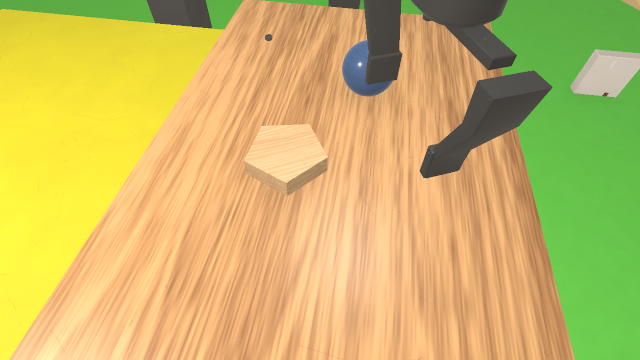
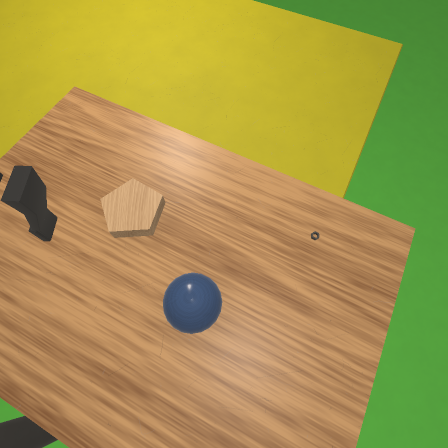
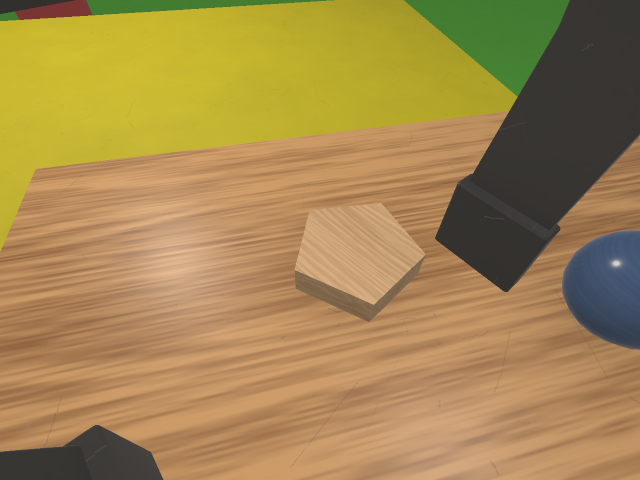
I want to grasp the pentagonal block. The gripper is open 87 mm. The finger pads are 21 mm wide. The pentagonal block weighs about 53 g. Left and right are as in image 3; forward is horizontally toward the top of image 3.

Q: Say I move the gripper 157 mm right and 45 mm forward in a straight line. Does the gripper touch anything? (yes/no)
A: no
